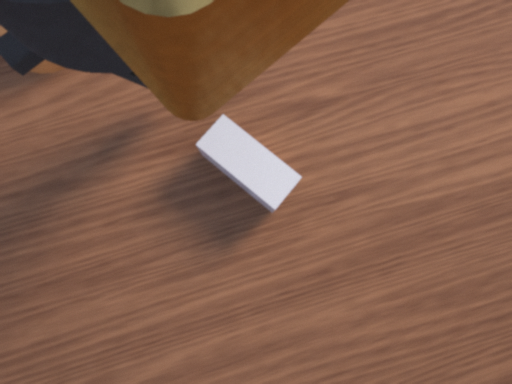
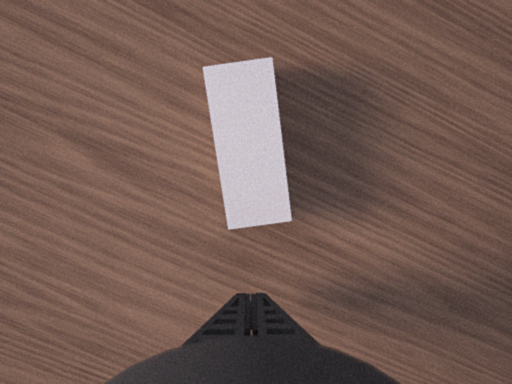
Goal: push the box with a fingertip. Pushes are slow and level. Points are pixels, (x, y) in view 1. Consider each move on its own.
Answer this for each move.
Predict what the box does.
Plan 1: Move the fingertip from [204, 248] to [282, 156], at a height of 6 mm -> It slides, and turns counterclockwise by about 55° (seen from above).
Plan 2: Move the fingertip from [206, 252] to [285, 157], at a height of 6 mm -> It slides, and turns counterclockwise by about 60° (seen from above).
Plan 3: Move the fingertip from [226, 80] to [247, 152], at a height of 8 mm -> It slides, and turns counterclockwise by about 20° (seen from above).
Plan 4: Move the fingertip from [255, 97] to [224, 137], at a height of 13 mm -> It slides, and turns counterclockwise by about 25° (seen from above).
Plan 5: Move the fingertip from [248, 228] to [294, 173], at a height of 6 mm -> It slides, and turns counterclockwise by about 55° (seen from above).
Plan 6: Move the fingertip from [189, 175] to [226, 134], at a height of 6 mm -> It slides, and turns clockwise by about 45° (seen from above).
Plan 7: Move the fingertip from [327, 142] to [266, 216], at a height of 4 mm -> It slides, and turns clockwise by about 55° (seen from above).
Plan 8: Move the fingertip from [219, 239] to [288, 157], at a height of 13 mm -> It slides, and turns counterclockwise by about 60° (seen from above).
